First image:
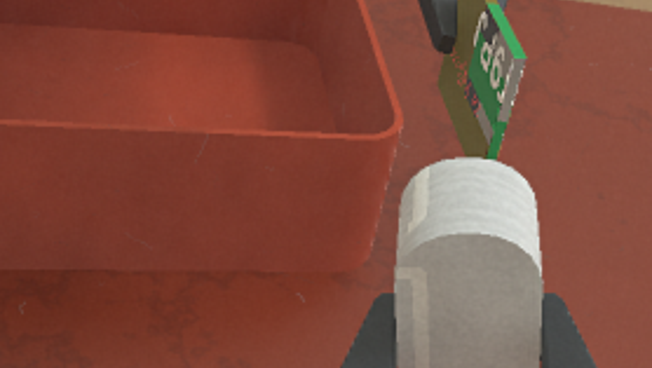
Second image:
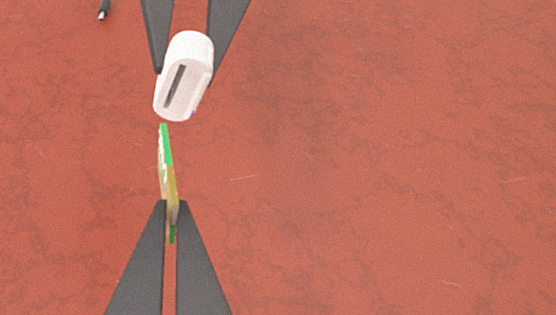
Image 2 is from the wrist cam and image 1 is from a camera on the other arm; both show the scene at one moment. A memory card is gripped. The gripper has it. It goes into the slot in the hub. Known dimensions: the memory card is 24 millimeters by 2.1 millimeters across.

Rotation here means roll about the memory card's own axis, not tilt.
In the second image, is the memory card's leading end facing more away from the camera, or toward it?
Away
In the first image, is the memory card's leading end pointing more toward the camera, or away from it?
Toward
